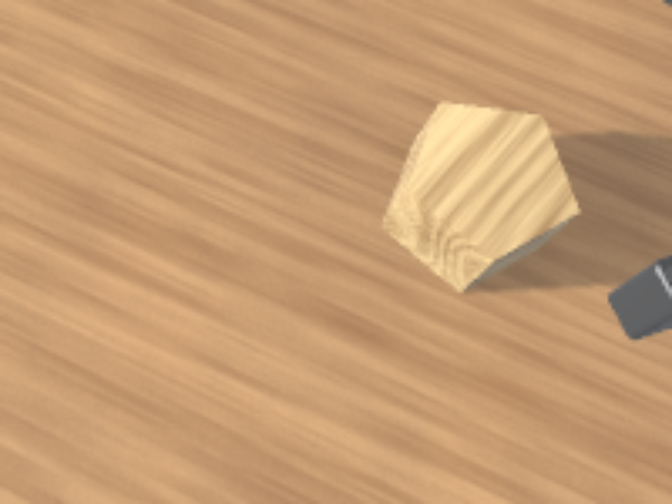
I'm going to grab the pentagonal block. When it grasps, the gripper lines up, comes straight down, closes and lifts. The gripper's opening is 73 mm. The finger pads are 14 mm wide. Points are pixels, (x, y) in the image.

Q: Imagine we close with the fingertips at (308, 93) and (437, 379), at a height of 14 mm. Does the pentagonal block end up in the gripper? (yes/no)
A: no
